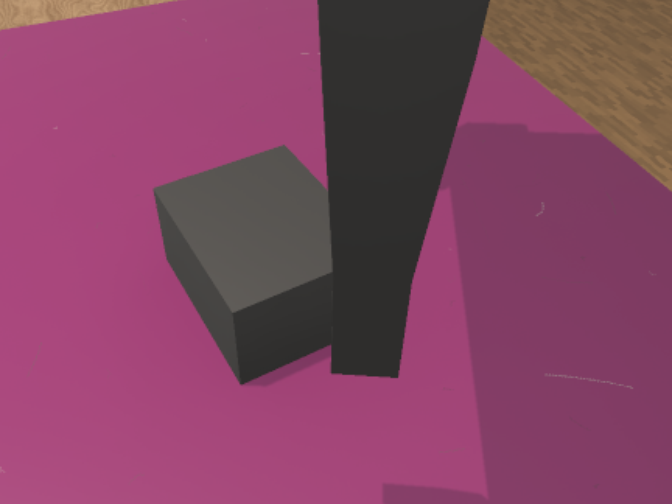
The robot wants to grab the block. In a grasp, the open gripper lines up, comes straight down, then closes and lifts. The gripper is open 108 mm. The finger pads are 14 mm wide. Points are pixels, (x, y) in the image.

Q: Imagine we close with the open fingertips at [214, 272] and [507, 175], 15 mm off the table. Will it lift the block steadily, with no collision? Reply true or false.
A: false
